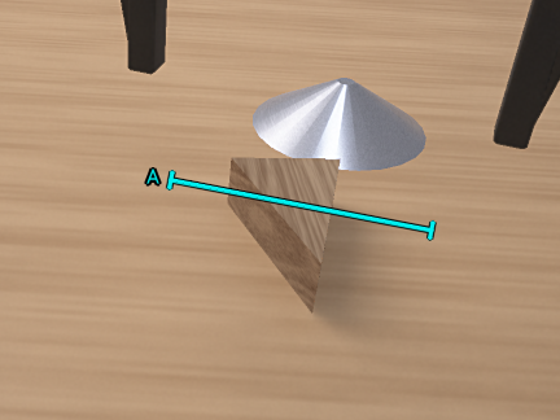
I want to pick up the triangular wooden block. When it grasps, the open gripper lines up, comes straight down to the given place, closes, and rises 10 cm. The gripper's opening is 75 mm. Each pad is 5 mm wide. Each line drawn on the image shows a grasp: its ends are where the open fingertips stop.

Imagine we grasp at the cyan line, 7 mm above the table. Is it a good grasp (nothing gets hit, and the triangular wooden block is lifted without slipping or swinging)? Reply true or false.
true
